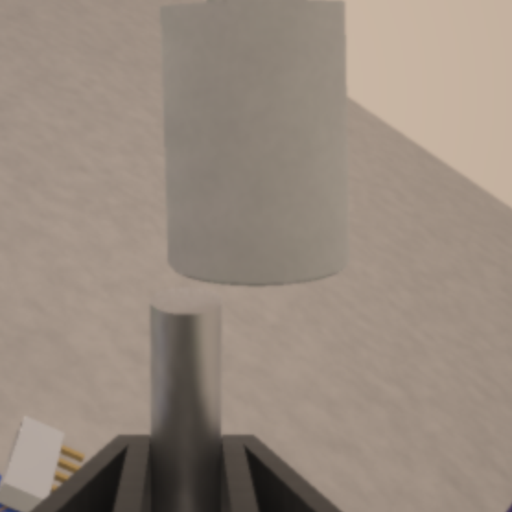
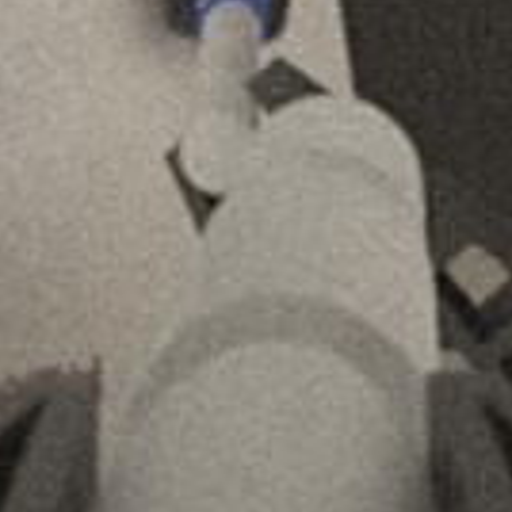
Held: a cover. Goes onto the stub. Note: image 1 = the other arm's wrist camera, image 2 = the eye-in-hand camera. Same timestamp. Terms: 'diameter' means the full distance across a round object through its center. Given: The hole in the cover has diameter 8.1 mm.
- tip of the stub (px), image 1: (186, 300)
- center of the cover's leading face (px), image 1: (258, 261)
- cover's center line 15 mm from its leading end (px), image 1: (254, 107)
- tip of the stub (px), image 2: (219, 153)
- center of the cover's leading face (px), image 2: (329, 188)
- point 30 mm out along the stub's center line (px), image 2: (211, 244)
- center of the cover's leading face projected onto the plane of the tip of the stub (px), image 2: (326, 169)
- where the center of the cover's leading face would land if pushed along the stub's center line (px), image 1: (257, 330)

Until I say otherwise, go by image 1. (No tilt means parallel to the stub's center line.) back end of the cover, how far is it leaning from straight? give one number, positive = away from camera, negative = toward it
+4.6°

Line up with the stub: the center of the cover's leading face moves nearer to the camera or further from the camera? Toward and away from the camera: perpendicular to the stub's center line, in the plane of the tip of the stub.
further

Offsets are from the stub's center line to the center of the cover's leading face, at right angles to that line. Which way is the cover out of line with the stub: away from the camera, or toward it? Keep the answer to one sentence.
It is out of line toward the camera.

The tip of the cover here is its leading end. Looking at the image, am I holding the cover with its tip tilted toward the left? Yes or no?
No

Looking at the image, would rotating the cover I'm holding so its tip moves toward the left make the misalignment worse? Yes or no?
No

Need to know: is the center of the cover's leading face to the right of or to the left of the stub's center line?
right

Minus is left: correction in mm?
-7 mm
